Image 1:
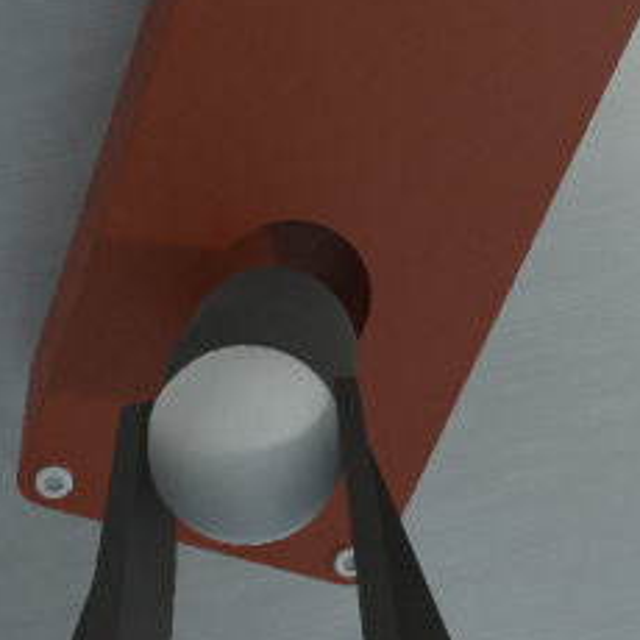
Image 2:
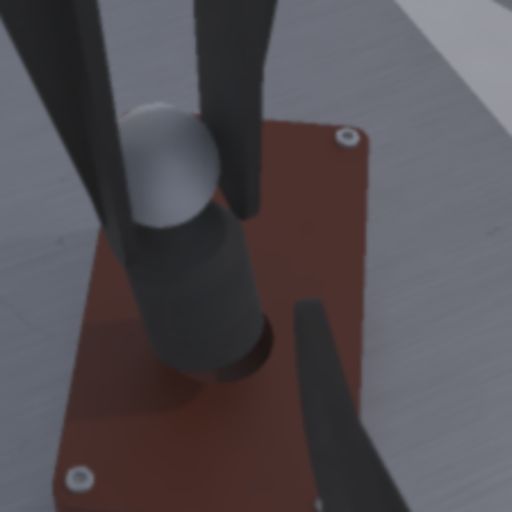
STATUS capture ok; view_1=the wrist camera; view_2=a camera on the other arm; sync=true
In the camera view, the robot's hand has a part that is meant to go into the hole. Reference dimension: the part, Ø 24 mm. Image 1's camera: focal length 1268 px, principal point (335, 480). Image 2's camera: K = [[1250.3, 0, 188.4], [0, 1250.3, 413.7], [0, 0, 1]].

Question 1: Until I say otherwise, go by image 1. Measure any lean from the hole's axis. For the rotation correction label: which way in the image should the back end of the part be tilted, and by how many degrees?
Right, 7°
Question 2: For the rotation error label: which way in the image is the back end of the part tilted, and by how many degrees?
Left, 7°
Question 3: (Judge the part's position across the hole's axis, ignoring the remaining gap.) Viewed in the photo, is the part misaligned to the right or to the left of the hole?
Left
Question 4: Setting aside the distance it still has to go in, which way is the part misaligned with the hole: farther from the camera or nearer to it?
Farther
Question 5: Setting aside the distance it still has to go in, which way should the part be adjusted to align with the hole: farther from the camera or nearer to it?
Nearer
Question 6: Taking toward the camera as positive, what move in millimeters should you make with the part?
3 mm
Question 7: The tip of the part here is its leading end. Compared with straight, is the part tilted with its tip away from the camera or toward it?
It's tilted with its tip away from the camera.
